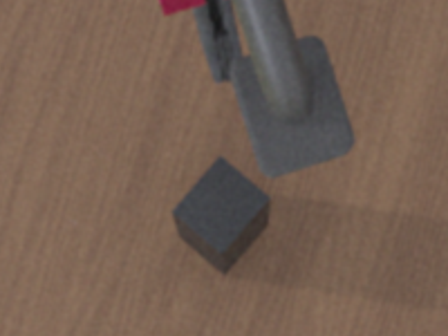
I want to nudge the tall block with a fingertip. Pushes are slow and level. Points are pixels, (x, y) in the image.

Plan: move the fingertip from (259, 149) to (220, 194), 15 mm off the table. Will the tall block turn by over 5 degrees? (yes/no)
yes
